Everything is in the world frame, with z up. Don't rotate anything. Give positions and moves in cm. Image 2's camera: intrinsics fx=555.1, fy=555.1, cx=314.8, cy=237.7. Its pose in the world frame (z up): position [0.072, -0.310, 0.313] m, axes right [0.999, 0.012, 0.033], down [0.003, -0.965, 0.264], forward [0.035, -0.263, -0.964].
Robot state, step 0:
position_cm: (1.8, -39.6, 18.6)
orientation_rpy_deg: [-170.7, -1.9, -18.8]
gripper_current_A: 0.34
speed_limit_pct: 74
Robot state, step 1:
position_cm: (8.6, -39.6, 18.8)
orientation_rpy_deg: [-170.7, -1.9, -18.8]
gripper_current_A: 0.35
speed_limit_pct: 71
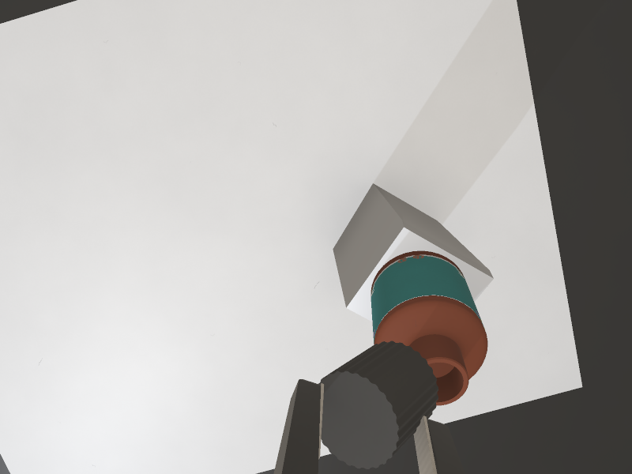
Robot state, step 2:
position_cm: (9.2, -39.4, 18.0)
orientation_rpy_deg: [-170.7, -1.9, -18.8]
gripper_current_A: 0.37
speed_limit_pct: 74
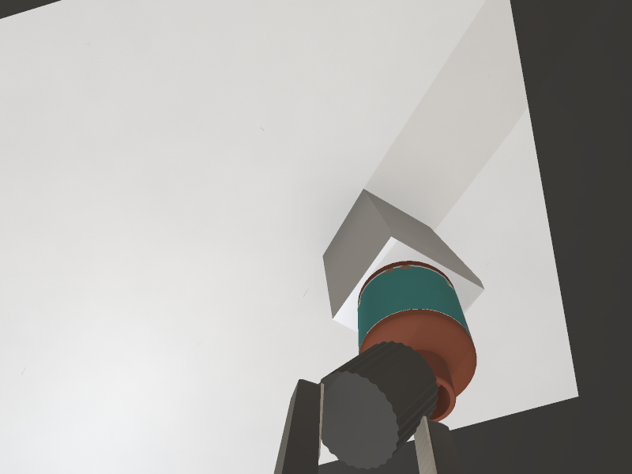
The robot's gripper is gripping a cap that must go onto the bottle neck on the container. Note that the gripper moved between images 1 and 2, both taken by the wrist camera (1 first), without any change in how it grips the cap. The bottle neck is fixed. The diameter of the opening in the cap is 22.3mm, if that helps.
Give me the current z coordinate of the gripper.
18.0

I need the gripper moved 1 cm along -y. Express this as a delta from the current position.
(0.0, -1.0, 0.0)
